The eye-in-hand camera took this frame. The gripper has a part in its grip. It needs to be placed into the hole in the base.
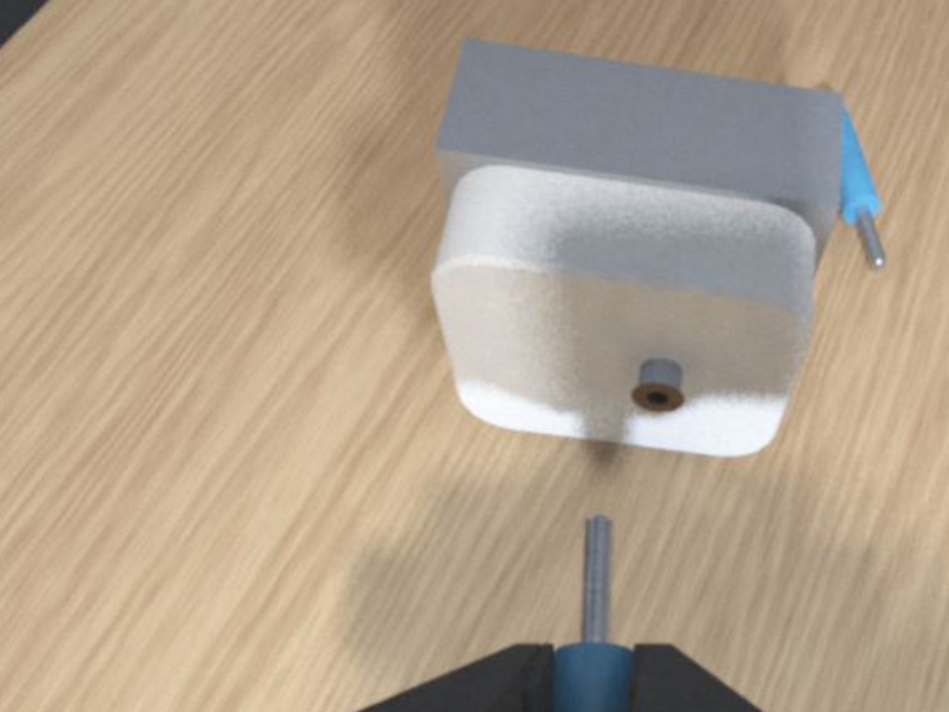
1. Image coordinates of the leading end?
(599, 519)
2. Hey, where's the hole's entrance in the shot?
(657, 398)
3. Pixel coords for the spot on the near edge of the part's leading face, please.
(599, 514)
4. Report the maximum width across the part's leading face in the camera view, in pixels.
21
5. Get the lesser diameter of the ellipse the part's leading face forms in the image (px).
9
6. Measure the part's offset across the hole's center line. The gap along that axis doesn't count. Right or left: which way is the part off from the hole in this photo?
It's off to the left.
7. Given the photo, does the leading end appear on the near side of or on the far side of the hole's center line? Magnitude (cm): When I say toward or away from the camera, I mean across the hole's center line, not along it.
3.61 cm to the near side
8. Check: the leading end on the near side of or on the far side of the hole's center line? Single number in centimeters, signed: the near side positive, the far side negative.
3.61
